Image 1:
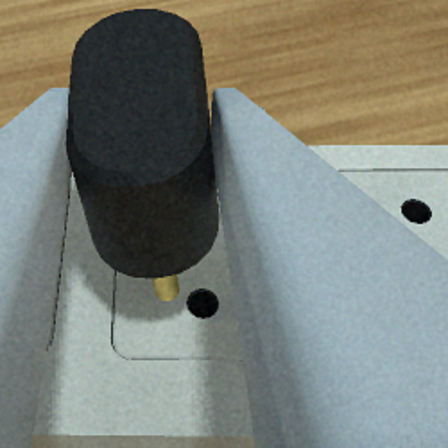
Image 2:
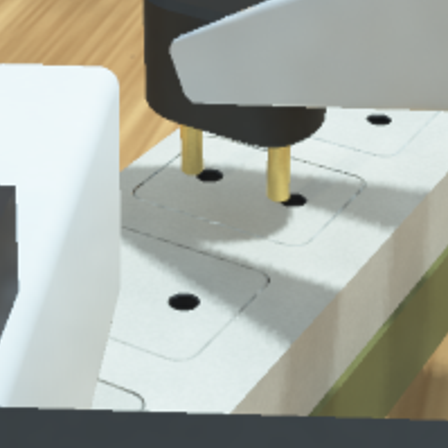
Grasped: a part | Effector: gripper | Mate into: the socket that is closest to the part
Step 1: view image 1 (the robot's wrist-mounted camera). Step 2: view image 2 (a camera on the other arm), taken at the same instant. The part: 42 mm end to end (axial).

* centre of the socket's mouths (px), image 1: (201, 255)
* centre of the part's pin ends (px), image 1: (166, 241)
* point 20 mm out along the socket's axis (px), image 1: (201, 186)
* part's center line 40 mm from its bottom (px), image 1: (137, 92)
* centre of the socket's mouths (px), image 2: (250, 187)
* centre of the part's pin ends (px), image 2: (234, 183)
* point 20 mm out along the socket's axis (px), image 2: (253, 97)
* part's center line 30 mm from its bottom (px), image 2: (235, 49)
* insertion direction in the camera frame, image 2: [-0.03, 0.91, 0.40]
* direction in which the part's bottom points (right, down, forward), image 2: [-0.02, 0.87, 0.49]
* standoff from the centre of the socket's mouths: 0.0038 m
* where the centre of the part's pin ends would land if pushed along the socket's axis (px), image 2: (234, 201)
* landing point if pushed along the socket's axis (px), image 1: (166, 254)
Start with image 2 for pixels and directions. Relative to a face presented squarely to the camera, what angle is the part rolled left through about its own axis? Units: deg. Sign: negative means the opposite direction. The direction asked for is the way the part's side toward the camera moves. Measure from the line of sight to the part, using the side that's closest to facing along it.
28
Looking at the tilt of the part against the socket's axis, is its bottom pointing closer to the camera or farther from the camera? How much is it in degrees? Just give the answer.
farther, 5°
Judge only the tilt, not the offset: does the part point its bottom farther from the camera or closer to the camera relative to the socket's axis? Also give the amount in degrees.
farther, 5°
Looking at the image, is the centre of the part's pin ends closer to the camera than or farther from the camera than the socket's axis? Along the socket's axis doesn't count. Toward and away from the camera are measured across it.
closer
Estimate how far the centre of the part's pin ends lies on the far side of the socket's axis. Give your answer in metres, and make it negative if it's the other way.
-0.0055
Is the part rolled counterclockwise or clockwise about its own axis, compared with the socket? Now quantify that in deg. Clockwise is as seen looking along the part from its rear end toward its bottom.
counterclockwise, 1°
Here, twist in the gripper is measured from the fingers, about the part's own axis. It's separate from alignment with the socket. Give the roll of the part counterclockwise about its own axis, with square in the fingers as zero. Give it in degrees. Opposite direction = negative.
0
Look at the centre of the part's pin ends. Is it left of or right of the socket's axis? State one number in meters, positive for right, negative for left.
-0.0032
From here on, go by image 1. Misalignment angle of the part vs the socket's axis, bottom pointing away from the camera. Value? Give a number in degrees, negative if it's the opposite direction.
2
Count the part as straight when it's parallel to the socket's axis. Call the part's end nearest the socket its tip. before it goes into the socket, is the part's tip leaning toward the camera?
no
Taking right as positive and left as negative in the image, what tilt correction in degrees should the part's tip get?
-5°
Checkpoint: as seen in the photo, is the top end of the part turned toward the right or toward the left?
left
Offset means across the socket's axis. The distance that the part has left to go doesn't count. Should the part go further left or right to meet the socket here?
right
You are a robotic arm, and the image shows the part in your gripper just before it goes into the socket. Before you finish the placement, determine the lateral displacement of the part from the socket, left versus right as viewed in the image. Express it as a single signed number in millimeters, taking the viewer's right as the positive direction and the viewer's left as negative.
-6.3 mm
